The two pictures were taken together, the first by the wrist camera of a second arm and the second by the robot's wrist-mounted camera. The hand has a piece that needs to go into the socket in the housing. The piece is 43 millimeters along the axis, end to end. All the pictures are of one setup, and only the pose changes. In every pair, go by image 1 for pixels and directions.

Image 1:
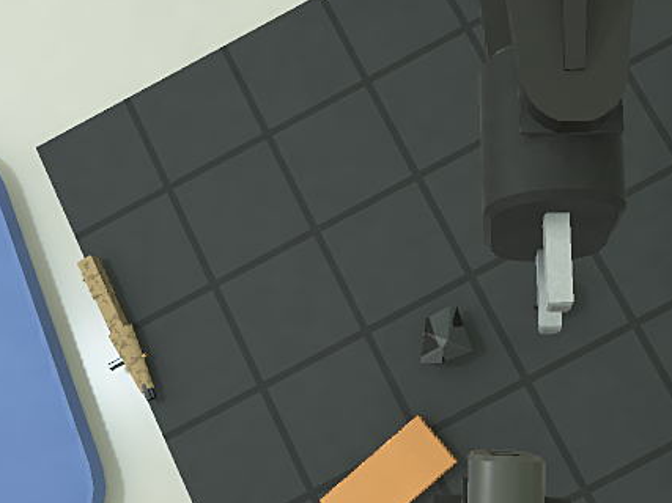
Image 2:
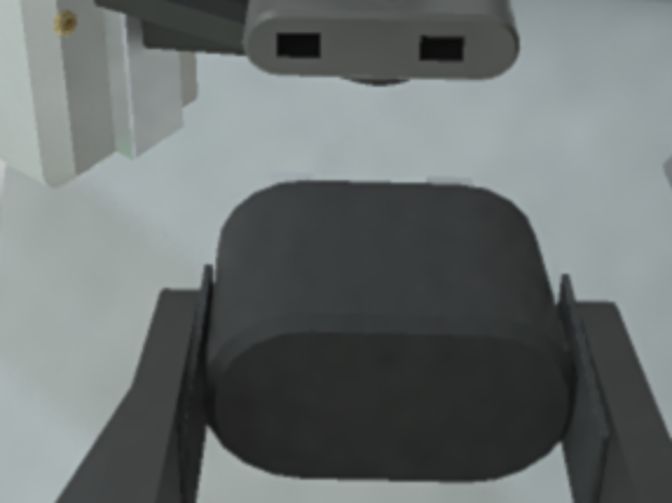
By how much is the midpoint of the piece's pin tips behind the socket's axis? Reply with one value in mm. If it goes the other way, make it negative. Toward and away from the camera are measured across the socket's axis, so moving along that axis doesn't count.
0.7

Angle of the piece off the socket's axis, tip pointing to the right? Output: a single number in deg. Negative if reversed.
3

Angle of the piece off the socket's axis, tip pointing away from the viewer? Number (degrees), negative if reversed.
-2

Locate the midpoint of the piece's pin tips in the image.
(554, 321)

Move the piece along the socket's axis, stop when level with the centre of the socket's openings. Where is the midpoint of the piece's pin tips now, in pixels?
(552, 454)

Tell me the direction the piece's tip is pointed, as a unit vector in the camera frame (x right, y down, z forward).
[0.02, 0.99, -0.17]

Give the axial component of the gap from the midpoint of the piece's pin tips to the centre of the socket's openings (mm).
23.3 mm

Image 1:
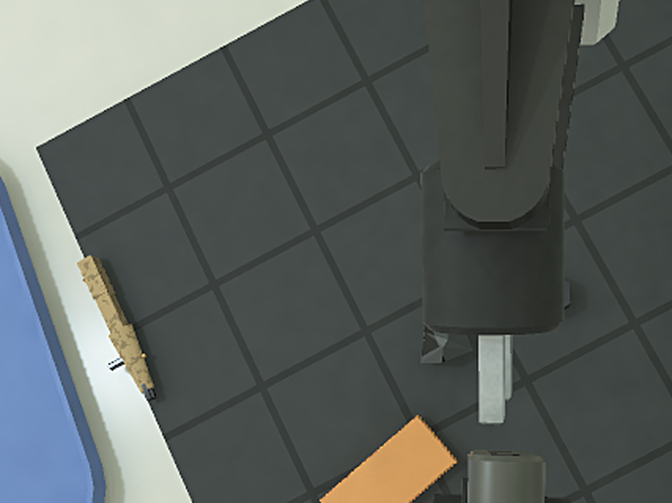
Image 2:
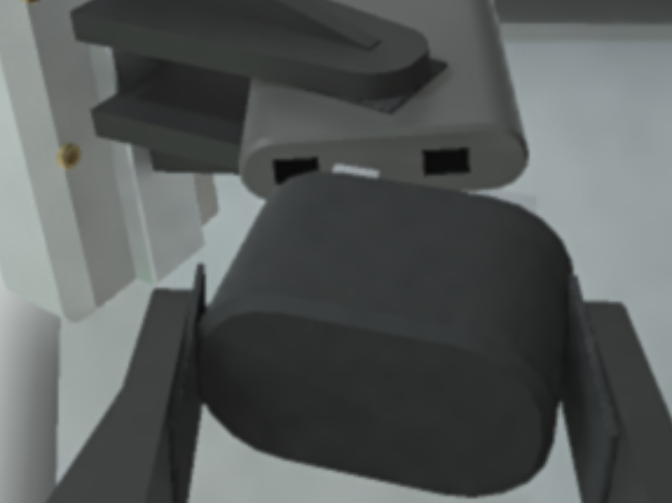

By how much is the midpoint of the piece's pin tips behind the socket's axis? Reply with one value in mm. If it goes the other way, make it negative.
8.7

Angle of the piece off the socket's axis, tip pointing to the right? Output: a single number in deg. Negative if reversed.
2

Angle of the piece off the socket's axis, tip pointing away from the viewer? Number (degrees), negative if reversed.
13

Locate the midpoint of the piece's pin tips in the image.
(497, 408)

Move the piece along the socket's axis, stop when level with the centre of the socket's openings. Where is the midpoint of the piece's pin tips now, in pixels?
(496, 451)

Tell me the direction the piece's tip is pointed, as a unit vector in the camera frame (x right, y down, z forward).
[0.01, 0.99, 0.11]

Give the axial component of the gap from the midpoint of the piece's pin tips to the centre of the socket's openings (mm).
7.9 mm

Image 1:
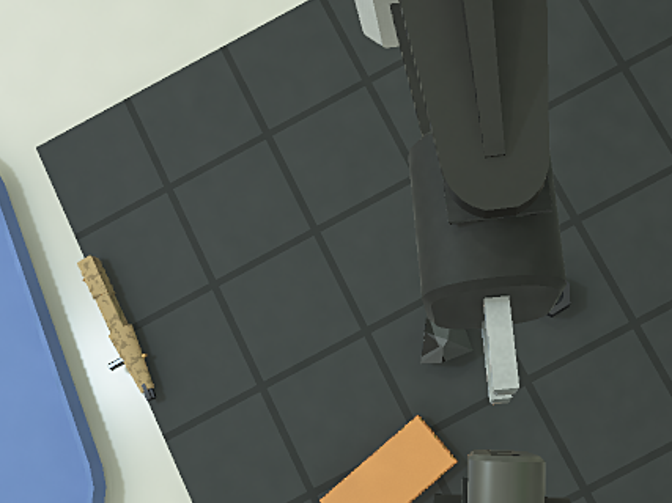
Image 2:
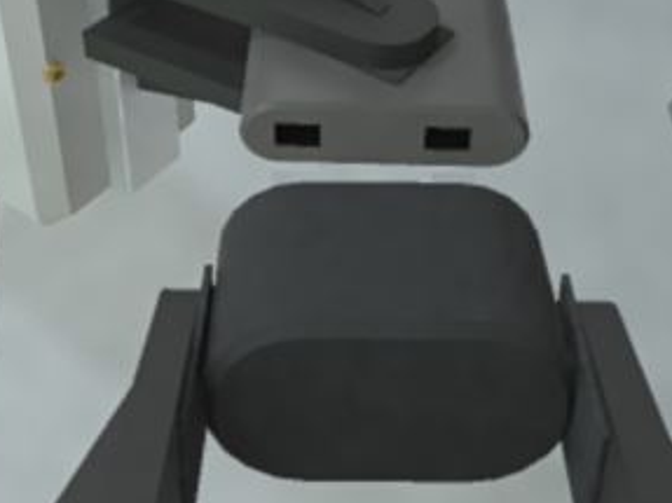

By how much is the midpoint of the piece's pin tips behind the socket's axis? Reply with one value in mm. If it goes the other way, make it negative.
0.0

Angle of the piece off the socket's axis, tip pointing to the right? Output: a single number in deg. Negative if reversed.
8

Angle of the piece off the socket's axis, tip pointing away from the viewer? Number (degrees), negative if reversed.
-1

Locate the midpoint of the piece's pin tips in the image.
(503, 398)

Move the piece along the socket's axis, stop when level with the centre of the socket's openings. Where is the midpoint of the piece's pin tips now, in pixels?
(502, 452)

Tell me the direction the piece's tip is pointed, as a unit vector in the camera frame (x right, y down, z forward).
[0.10, 0.98, -0.15]

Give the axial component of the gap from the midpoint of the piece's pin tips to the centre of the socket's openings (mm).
9.4 mm

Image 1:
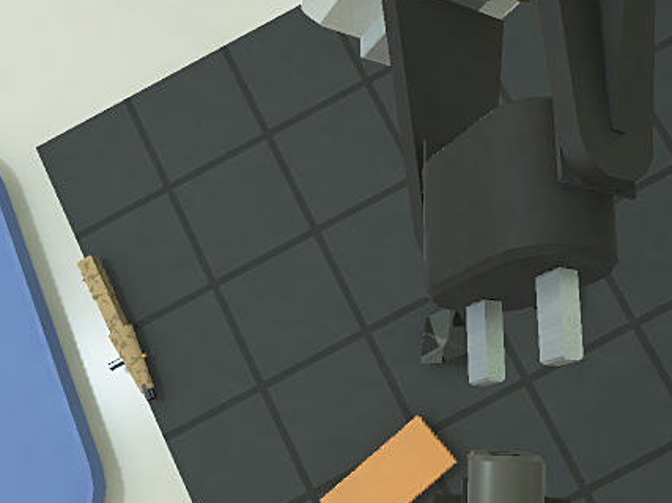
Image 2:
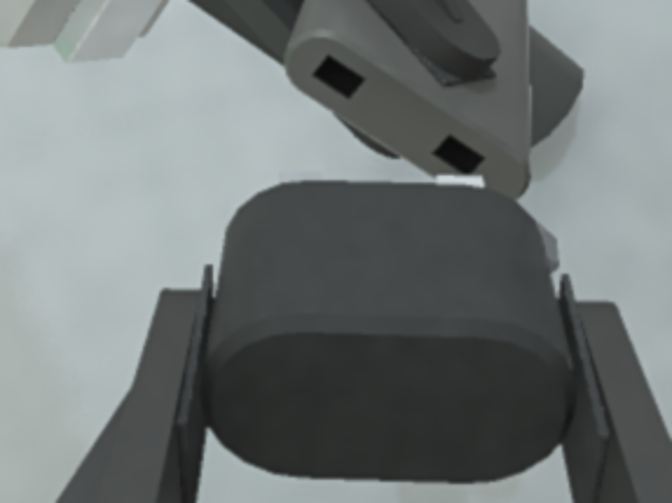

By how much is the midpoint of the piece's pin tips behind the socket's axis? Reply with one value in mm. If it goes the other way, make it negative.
0.6

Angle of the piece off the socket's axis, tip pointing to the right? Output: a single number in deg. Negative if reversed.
4

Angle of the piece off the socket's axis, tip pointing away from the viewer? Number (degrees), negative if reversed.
-6

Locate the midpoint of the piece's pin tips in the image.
(522, 373)

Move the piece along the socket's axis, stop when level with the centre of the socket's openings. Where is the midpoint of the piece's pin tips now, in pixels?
(520, 453)

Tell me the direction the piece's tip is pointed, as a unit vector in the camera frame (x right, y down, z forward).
[0.04, 0.97, -0.22]

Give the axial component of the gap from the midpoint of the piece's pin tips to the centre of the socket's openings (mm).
13.9 mm

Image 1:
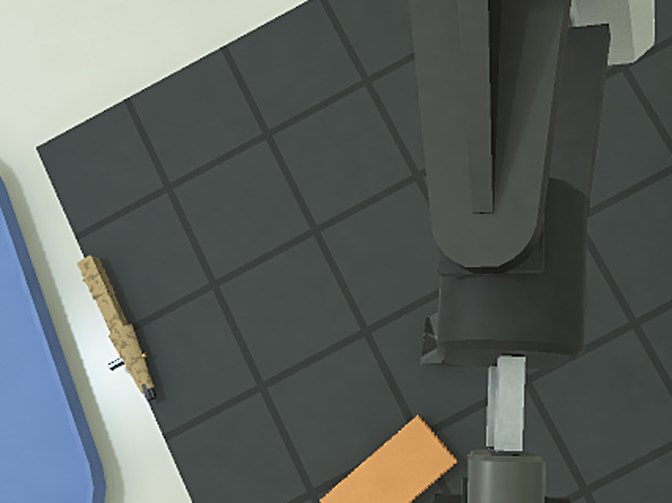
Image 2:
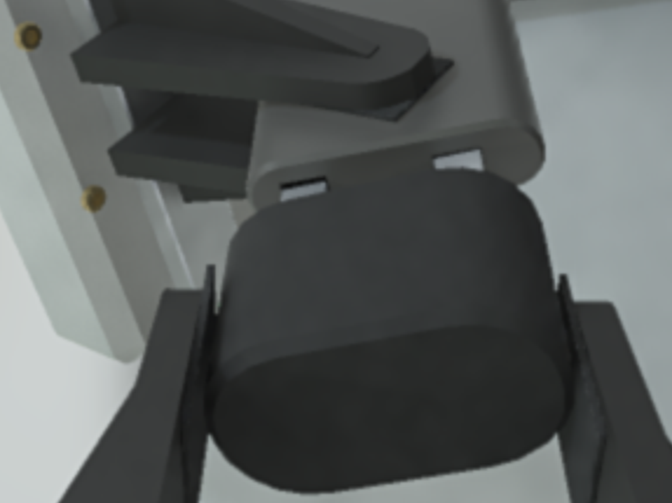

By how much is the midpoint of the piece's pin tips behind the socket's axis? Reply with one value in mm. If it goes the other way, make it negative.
0.1

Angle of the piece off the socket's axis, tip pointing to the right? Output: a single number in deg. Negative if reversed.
-1

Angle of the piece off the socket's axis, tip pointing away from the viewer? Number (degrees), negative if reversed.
1

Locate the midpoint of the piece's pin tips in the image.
(502, 451)

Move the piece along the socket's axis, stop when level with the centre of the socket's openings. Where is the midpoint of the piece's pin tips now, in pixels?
(502, 452)

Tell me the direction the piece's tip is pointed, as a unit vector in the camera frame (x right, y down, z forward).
[-0.04, 0.99, -0.11]

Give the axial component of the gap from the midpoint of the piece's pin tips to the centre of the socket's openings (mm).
0.3 mm
